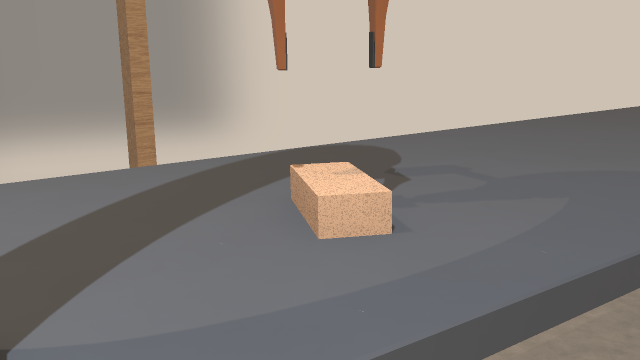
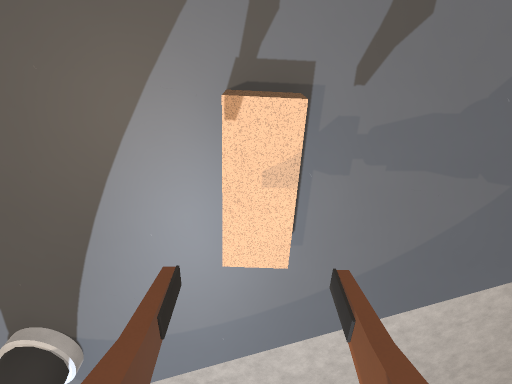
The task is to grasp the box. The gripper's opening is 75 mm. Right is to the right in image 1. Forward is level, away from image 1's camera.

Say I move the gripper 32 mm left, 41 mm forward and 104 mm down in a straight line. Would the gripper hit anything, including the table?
Yes.
